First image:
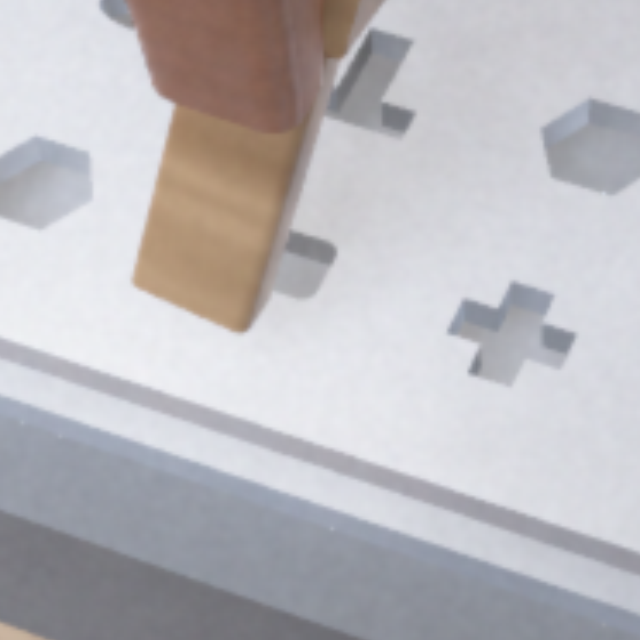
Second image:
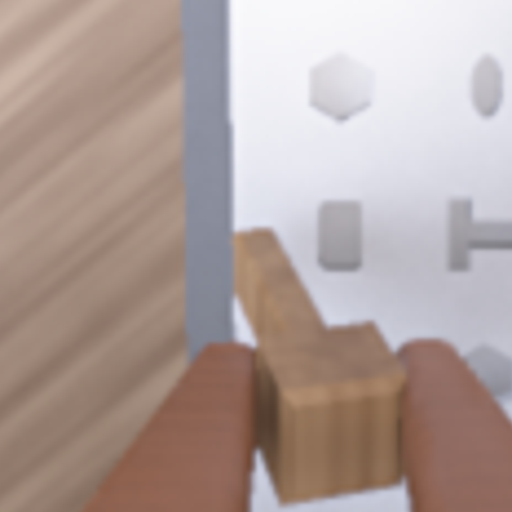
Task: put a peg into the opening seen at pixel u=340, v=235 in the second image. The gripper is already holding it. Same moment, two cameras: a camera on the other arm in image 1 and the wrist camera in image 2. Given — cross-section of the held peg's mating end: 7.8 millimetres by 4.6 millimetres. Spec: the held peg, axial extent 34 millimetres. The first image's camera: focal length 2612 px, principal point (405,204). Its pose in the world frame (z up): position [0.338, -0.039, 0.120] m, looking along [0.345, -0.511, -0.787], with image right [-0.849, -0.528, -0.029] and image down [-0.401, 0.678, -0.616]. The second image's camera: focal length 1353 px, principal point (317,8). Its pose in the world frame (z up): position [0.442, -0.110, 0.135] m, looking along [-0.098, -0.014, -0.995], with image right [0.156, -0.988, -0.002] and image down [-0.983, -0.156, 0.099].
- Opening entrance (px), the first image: (268,255)
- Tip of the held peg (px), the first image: (201,288)
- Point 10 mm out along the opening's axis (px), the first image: (257,158)
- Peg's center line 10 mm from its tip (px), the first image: (234,165)
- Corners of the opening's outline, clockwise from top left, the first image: (227,209), (342,245), (311,303), (194,266)
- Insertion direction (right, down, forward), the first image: [0.03, 0.62, 0.79]
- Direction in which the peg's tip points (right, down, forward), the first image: [-0.24, 0.73, 0.64]
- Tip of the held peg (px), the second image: (254,261)
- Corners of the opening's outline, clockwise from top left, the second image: (318,199), (362,199), (362,270), (318,271)
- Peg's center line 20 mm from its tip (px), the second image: (302,357)
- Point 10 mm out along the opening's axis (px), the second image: (342,260)
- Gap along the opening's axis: 8.6 mm
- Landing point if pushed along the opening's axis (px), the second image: (257,239)
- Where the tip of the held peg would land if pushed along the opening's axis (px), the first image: (213,369)
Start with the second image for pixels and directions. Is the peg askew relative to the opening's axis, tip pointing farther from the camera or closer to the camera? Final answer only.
Closer
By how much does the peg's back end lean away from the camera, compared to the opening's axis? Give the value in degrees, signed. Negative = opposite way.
+9.7
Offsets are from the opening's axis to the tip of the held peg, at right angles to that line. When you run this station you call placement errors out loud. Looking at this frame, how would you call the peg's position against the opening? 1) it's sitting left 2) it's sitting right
1
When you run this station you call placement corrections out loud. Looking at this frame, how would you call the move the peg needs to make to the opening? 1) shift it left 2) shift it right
2
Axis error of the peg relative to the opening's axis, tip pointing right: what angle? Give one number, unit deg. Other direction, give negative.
-16.1
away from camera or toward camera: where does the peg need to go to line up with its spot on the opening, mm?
toward camera, 1.1 mm
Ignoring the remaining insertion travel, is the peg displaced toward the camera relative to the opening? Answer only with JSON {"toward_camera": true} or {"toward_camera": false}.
{"toward_camera": false}
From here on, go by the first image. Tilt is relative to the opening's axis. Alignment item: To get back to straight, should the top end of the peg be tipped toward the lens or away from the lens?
The top end should be tipped 8.2° toward the lens.
